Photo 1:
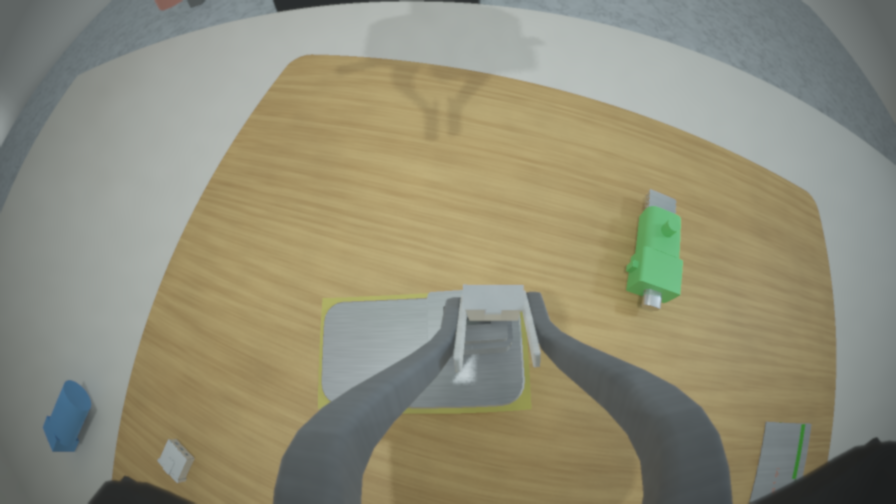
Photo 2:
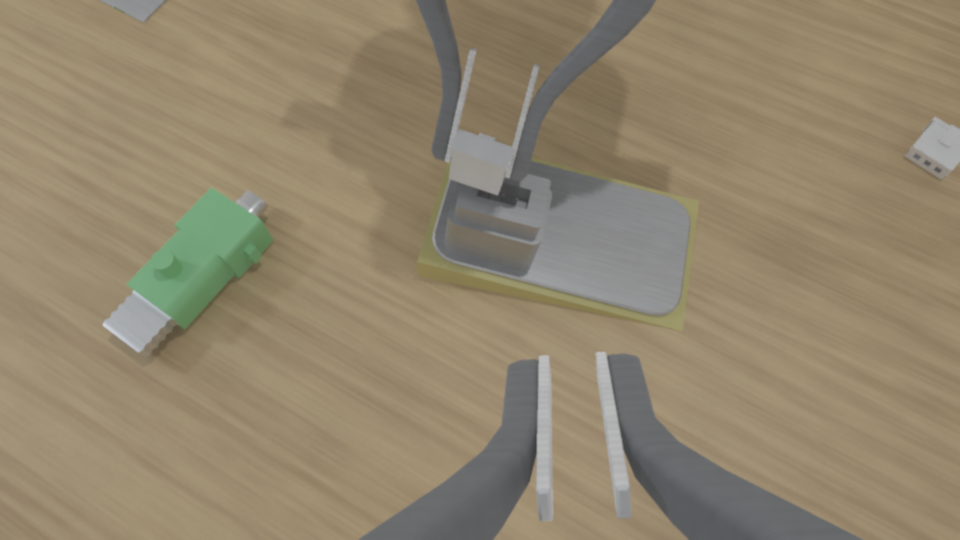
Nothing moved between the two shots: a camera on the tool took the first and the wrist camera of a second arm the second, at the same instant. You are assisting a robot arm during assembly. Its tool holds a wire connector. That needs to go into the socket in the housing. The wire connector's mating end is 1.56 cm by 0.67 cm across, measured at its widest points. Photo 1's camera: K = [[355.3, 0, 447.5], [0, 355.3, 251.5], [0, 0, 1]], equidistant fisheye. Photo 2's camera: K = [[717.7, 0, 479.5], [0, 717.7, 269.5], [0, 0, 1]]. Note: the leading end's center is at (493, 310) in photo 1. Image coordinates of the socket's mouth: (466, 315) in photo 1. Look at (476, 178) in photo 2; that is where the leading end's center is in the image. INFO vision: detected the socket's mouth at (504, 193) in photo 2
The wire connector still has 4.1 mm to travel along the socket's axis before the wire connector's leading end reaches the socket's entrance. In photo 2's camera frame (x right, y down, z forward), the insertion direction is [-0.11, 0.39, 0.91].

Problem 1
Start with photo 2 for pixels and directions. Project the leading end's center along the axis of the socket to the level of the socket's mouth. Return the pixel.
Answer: (475, 185)
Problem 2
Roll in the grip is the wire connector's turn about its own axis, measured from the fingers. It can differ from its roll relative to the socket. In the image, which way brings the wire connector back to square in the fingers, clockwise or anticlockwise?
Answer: anticlockwise
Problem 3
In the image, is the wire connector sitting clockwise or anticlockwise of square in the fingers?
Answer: clockwise
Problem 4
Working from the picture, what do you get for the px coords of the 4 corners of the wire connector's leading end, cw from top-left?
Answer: (455, 161), (504, 177), (497, 195), (448, 179)
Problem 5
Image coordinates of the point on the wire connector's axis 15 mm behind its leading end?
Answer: (481, 152)
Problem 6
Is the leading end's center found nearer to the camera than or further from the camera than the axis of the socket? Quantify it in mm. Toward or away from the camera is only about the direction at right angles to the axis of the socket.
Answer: 0 mm
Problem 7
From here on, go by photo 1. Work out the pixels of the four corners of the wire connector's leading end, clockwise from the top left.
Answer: (470, 300), (517, 300), (517, 320), (469, 320)
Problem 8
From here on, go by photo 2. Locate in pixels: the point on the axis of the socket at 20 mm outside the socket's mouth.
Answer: (513, 158)
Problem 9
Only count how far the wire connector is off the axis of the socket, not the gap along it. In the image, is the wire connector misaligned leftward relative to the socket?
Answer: Yes
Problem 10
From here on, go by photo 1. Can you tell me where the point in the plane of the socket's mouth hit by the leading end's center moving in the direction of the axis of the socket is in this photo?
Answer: (494, 313)
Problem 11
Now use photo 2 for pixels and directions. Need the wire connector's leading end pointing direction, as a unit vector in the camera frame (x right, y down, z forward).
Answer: [-0.10, 0.38, 0.92]
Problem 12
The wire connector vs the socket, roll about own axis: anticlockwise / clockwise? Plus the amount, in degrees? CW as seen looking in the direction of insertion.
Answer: Clockwise, 4 degrees
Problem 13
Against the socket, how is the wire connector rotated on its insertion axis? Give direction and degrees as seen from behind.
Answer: Clockwise 4°
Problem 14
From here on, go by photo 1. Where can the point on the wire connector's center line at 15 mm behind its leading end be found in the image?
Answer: (493, 299)
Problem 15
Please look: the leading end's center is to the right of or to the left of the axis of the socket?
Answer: Right
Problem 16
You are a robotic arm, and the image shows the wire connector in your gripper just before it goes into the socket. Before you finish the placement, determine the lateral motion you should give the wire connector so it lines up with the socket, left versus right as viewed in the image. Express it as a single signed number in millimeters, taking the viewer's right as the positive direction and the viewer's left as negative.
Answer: -9 mm
